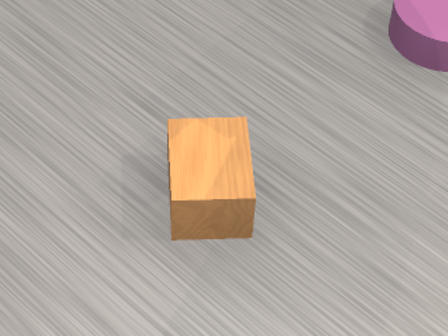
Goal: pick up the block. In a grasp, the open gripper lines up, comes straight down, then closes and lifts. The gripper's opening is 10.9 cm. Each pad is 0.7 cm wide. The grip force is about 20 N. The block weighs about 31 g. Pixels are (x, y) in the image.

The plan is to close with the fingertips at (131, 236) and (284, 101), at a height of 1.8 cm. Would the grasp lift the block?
Yes
